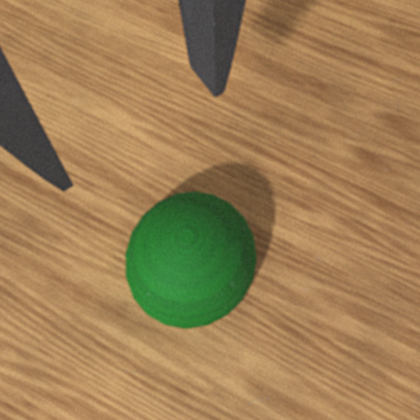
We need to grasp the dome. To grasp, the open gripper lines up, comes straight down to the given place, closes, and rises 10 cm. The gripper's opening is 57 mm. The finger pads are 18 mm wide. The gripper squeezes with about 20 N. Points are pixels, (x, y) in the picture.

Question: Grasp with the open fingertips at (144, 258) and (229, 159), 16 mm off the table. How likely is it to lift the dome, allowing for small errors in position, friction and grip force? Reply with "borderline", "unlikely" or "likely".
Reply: unlikely
